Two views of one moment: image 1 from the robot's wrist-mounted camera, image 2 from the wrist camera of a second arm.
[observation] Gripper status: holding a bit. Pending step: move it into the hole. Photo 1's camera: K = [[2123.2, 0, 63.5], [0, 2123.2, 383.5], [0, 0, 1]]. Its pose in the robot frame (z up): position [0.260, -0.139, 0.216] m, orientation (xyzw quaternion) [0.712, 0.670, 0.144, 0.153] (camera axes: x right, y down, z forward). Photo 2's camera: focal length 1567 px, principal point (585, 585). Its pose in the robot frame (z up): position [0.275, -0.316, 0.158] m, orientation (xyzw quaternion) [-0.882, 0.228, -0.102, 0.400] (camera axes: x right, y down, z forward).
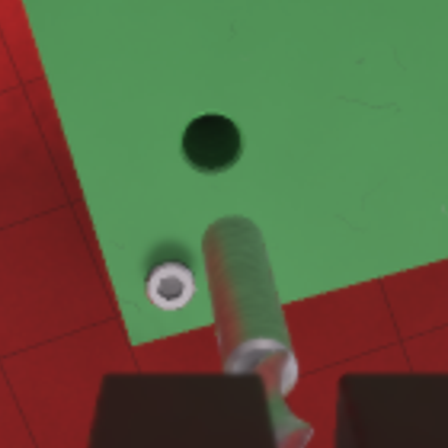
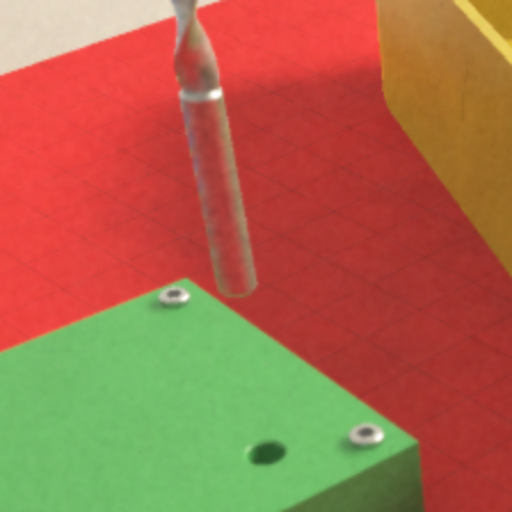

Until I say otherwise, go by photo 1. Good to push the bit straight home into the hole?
Yes. It's lined up and straight, so push it straight in.
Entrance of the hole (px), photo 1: (211, 142)
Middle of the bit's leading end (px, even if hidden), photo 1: (232, 242)
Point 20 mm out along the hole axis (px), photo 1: (226, 213)
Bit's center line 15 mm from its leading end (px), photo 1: (246, 307)
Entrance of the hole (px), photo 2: (265, 452)
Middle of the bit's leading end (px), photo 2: (237, 289)
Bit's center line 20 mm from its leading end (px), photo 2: (211, 152)
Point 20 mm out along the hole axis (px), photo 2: (245, 336)
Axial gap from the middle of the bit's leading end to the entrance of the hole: 27.5 mm
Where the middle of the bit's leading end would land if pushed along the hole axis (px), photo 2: (265, 452)
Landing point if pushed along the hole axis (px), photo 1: (211, 142)
